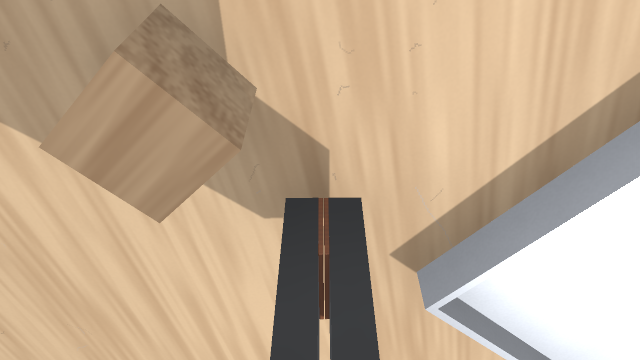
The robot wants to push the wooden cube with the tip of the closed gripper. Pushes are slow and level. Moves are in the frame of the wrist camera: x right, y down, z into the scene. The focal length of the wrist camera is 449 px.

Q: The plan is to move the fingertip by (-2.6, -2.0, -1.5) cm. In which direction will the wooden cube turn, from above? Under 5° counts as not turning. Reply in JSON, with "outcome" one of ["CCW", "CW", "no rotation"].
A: {"outcome": "no rotation"}

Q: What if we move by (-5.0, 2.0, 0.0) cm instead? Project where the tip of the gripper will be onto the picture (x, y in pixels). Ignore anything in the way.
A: (114, 315)

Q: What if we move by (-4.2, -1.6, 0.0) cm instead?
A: (148, 163)

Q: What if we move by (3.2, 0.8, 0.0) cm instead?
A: (455, 265)
